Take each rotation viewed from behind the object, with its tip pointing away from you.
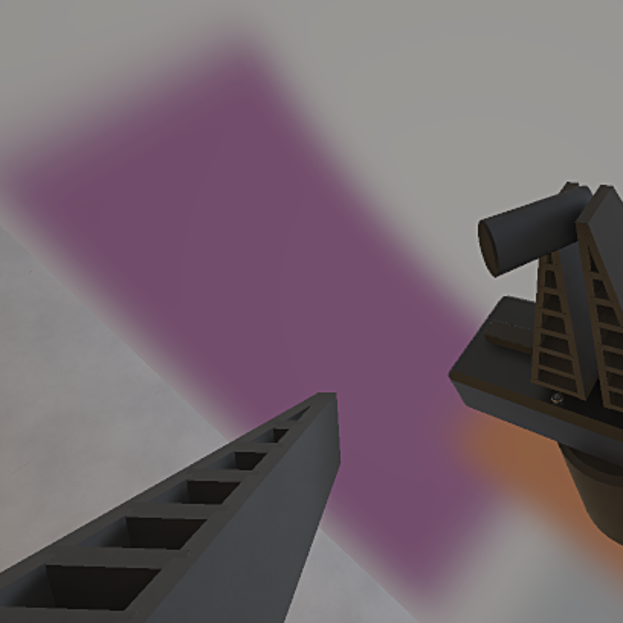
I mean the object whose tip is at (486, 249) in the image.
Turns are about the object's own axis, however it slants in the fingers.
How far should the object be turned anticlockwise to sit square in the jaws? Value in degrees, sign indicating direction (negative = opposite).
16

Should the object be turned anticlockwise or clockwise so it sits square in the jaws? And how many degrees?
anticlockwise, 16 degrees
